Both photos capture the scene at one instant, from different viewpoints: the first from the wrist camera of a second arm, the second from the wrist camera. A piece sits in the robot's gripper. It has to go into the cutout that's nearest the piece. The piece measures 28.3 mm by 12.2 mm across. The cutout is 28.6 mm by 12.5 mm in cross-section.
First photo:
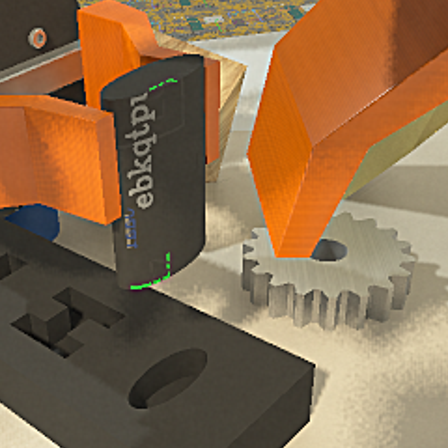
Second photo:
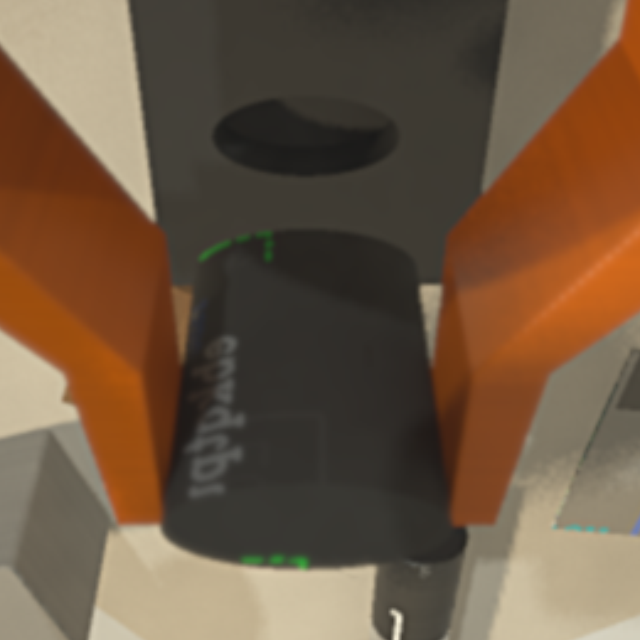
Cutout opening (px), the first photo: x=168, y=377
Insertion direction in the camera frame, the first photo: [0.13, 0.82, 0.56]
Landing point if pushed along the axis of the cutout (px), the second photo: x=306, y=137
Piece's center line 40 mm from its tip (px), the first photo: x=154, y=95

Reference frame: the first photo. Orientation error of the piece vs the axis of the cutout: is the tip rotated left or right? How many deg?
Left, 0.2°
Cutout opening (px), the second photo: x=306, y=137
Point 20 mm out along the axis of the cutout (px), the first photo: x=165, y=317

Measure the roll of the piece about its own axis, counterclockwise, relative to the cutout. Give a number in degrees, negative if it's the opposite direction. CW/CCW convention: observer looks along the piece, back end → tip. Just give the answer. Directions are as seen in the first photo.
0.0
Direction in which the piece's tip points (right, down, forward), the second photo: [0.00, -0.75, 0.66]
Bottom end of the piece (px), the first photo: x=162, y=260
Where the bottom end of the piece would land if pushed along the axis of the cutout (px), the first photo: x=168, y=377
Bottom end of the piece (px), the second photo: x=306, y=272
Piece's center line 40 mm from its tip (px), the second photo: x=306, y=497
